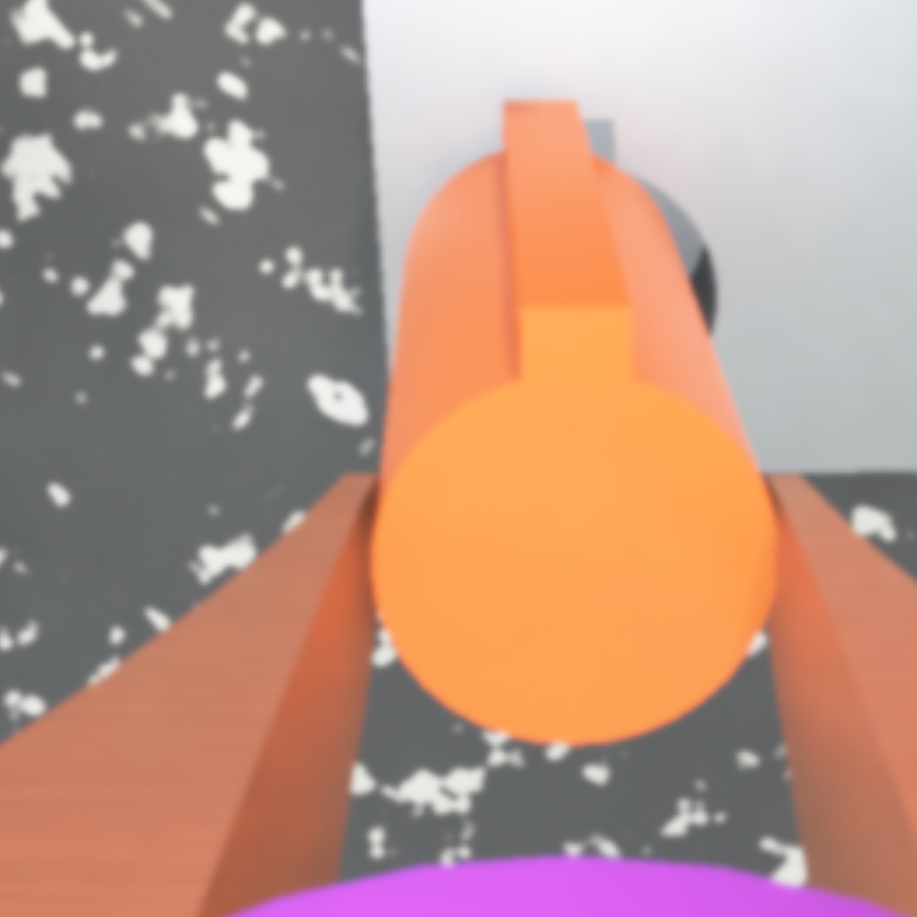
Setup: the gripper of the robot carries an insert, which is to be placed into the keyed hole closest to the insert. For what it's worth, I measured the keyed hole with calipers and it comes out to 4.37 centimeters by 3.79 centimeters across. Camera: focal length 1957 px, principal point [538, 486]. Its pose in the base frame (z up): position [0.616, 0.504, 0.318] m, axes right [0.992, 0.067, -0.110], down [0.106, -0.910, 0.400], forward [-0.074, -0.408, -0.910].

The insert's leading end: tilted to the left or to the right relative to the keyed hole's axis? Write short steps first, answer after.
Leading end at [540, 280]
50 mm back along its center line: [556, 407]
If it were straight, that would be at [522, 418]
The difference has a component of 32.3 px to the right
At about 9.11 px/mm, that's 32.3 / 9.11 = 3.5 mm
Its back end leans asin(3.5 / 50) = 4° that way, so its leading end points to the left
Answer: Left
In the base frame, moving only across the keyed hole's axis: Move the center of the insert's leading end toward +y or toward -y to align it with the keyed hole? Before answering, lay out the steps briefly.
Move to the right ≈ 5.3 mm, along [1.00, -0.02, -0.07]
Move away from the viewer ≈ 3.6 mm, along [-0.02, -1.00, 0.01]
y: 5.3 × -0.02 + 3.6 × -1.0 = -3.7 mm
Answer: -y
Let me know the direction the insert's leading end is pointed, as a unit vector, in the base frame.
[-0.14, -0.04, -0.99]
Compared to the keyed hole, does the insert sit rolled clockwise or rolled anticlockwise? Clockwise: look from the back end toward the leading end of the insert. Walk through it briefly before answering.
Across its leading end, its midline runs from [404, 282] to [675, 278]
Matched to the keyed hole, that would run from [404, 286] to [675, 274]
So it's rolled about 2° clockwise
Answer: Clockwise
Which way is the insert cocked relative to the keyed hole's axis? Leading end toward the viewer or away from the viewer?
Away
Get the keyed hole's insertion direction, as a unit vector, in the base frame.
[-0.07, -0.01, -1.00]
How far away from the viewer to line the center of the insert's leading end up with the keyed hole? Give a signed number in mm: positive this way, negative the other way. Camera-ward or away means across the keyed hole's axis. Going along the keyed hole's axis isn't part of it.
3.6
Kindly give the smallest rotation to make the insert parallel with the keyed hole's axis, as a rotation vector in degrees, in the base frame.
[2, -4, 0]
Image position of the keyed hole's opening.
[578, 300]
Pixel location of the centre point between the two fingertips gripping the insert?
[571, 526]
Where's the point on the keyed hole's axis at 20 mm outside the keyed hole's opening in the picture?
[574, 349]
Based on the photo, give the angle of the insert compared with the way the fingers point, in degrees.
3 degrees
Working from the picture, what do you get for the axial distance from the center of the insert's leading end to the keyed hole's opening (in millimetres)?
3.9 mm
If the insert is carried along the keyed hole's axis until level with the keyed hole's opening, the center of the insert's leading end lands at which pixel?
[541, 271]
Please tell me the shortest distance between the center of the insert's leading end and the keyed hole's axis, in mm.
6.4 mm
